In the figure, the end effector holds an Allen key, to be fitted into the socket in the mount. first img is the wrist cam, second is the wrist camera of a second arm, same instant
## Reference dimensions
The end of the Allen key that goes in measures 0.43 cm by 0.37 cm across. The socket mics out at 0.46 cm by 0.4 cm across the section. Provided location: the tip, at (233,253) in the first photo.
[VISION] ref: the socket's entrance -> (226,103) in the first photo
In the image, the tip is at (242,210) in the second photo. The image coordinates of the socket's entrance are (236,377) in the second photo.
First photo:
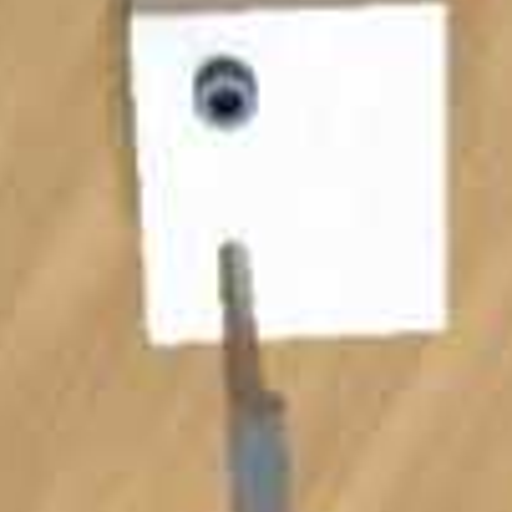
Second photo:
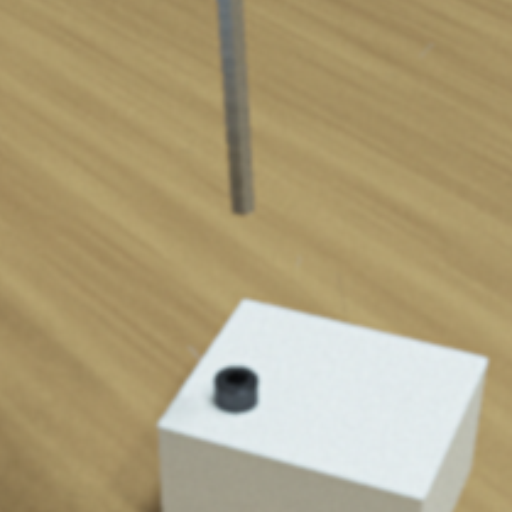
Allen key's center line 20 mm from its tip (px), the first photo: (240,343)
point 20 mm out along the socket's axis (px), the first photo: (229,179)
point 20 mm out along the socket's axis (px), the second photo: (236,285)
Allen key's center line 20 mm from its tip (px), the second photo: (235,95)
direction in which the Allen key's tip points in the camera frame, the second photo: [0.07, 0.77, 0.64]
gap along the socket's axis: 35.1 mm
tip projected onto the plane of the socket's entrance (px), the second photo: (242,378)
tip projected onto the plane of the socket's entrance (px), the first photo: (227,111)
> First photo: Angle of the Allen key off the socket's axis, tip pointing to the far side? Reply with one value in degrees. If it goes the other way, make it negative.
4.0
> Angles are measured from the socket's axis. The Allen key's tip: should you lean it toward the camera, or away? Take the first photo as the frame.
toward
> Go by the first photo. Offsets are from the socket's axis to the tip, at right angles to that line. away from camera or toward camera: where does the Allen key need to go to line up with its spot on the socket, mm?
toward camera, 1.1 mm
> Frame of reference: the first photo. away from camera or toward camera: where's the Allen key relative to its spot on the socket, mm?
away from camera, 1.1 mm
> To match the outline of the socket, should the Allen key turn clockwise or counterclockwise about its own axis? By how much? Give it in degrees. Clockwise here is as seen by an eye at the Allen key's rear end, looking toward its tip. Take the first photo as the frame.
Can't tell exactly from this view: probably between 23.0° clockwise and 11.0° counterclockwise. I'd look again from closer, or from another side.
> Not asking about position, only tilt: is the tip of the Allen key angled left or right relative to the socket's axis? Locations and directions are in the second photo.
right
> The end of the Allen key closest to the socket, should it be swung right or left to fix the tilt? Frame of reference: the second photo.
It should be swung left.
